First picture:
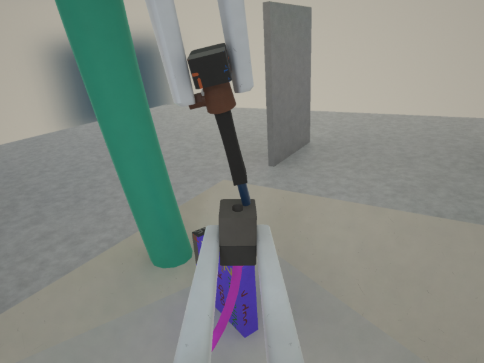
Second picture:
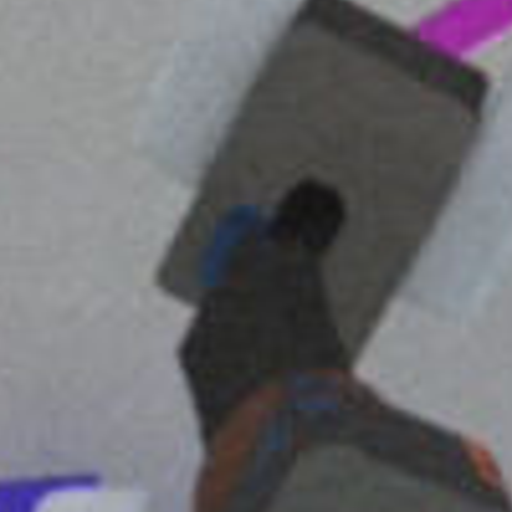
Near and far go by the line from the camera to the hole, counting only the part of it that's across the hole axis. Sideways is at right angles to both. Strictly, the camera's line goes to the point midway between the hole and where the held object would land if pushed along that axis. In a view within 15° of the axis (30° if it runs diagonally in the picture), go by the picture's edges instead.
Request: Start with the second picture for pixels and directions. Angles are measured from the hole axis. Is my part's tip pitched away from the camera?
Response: Yes.
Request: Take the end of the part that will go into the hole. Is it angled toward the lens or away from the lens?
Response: Away from the lens
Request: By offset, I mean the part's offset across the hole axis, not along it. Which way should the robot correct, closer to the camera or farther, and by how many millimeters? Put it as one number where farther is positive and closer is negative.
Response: -3 mm
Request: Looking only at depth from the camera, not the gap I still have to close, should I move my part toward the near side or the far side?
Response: Toward the near side.
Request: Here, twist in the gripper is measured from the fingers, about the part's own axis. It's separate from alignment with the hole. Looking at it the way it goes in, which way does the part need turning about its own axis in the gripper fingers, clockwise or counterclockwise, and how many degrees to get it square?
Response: 26° counterclockwise
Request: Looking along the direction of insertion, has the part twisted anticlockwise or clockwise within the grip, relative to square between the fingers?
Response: clockwise
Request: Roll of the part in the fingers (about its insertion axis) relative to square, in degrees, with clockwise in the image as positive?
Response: 26°
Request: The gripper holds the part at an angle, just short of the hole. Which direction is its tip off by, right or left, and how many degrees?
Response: Left, 13 degrees
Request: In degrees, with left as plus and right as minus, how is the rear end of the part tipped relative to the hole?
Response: -13°
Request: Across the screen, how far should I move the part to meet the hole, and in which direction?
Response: 4 mm to the right
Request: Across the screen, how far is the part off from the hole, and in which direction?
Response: 4 mm to the left
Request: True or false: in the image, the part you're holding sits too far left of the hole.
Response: True
